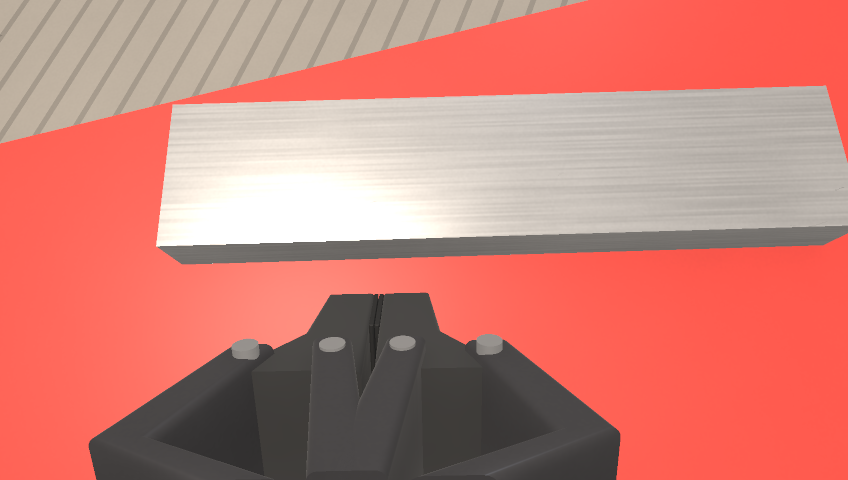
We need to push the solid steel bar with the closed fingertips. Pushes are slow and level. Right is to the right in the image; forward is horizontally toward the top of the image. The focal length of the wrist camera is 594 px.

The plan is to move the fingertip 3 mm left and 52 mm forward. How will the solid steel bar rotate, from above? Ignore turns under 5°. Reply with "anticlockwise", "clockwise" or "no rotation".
clockwise
